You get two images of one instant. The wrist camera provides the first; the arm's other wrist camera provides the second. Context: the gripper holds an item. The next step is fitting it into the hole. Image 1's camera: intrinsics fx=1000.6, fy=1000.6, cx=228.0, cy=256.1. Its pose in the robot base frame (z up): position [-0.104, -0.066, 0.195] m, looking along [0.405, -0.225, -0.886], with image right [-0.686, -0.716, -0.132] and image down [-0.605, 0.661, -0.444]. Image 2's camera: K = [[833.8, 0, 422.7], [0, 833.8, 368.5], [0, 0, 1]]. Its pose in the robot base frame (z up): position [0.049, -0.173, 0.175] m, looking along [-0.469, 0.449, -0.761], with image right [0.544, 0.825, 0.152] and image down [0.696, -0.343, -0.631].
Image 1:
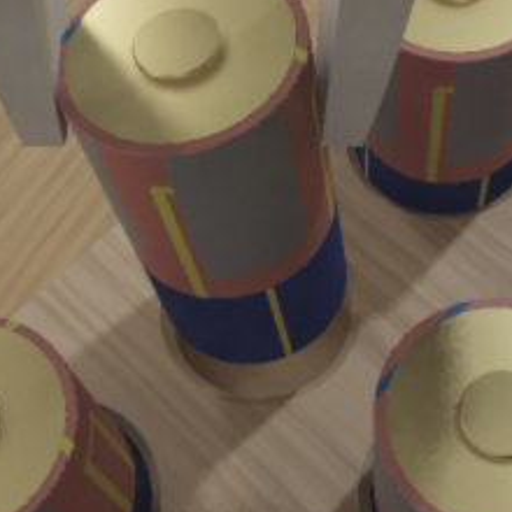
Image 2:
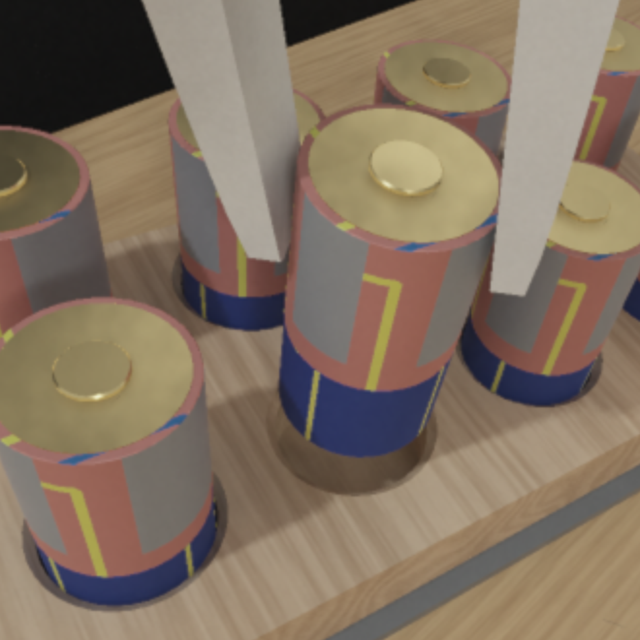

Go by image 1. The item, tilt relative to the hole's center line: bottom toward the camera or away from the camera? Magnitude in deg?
Toward, 4°
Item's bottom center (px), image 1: (254, 279)
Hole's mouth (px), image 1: (260, 307)
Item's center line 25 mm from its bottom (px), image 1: (229, 203)
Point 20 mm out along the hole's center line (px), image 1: (247, 259)
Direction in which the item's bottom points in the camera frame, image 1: [0.18, 0.50, 0.85]
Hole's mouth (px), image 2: (353, 421)
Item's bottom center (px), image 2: (357, 390)
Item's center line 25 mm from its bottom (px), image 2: (373, 316)
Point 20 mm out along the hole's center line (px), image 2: (361, 364)
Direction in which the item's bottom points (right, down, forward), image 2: [-0.19, 0.57, 0.80]
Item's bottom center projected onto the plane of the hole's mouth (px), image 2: (352, 422)
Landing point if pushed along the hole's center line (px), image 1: (260, 306)
